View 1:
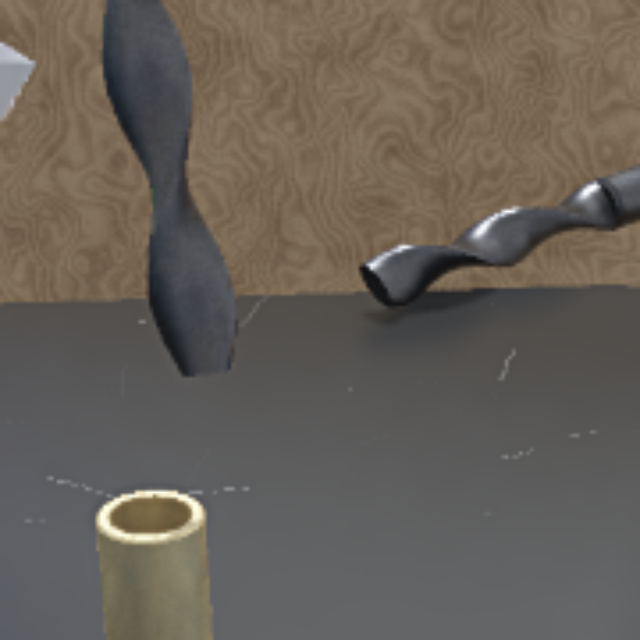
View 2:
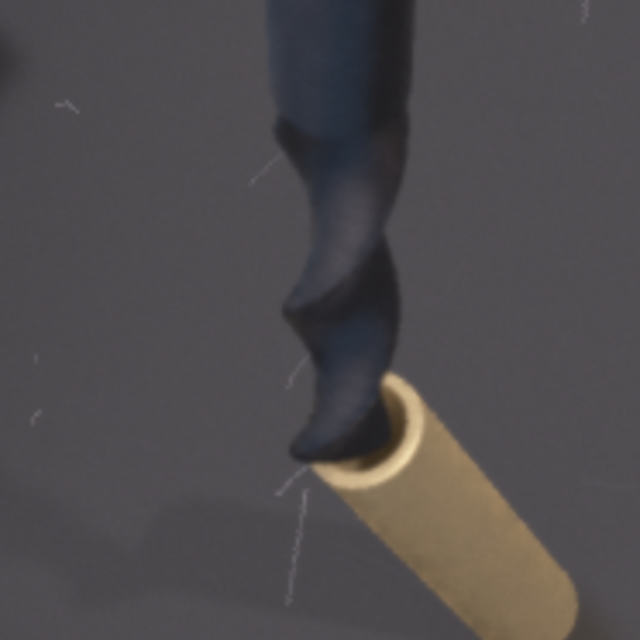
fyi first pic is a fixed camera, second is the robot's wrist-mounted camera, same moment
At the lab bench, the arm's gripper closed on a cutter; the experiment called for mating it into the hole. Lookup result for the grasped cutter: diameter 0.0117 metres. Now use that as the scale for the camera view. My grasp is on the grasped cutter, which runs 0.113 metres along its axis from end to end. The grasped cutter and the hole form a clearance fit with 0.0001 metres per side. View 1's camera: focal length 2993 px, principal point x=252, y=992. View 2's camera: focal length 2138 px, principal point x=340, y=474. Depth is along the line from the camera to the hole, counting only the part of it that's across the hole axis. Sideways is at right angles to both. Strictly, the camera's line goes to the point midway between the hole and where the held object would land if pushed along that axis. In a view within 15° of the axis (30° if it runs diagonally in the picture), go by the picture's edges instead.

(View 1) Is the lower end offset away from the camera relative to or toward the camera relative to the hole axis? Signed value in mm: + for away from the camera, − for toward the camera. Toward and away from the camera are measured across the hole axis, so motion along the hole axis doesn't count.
+7
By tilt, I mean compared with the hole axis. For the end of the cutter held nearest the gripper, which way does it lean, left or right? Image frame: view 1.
left
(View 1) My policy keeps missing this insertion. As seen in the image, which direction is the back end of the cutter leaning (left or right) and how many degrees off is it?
Left, 8 degrees
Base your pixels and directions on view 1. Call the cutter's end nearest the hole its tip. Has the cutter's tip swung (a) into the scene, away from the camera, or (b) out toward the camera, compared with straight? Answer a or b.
b
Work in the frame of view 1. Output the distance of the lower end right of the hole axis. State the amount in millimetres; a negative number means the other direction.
+9
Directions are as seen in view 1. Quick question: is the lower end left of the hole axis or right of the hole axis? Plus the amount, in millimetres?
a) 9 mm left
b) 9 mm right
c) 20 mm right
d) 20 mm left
b
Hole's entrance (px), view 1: x=150, y=515
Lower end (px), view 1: x=206, y=372
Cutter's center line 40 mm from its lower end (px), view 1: x=147, y=74
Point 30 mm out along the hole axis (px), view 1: x=135, y=314
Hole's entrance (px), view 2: x=361, y=427
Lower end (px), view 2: x=340, y=442
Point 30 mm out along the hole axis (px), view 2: x=259, y=315
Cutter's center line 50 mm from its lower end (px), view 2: x=340, y=176
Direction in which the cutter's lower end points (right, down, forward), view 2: [0.00, 0.46, 0.89]
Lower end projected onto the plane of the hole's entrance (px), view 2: x=397, y=502
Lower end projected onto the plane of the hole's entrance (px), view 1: x=213, y=488
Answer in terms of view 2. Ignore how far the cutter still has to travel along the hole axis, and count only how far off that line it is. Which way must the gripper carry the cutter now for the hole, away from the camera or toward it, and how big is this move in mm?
Away from the camera, 11 mm.
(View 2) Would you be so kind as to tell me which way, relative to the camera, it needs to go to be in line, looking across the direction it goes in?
Away from the camera
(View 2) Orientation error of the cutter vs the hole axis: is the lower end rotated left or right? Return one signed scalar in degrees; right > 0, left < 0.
-19
